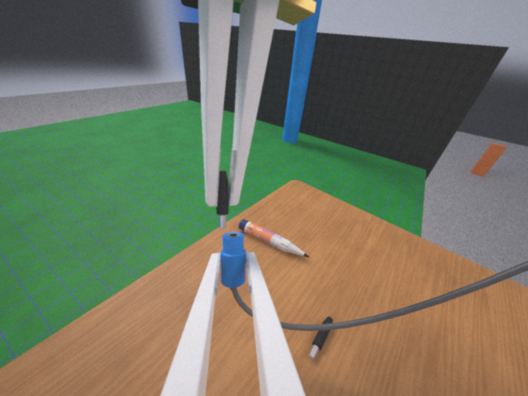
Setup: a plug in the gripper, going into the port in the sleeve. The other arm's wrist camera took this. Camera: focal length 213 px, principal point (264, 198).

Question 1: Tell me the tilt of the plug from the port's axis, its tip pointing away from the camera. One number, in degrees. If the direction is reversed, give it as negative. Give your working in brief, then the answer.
If it were straight, the plug would be seen about 73° from end-on
It's seen about 69° from end-on
Its back end leans 73 - 69 = 4° closer to the camera, so its tip points farther from the camera
Final answer: 4
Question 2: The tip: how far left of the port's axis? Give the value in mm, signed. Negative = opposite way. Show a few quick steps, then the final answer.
Tip at (222, 227), port at (233, 234)
Gap along the axis ≈ 6.1 mm
Pushed straight in, it lands at (222, 235)
Its miss has a component of 10.6 px left
Scale that way ≈ 1.36 px/mm
Offset = 10.6 / 1.36 = 7.8 mm
Final answer: 7.8
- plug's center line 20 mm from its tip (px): (222, 201)
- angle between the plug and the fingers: 8 degrees
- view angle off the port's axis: 71 degrees
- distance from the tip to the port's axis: 7.8 mm
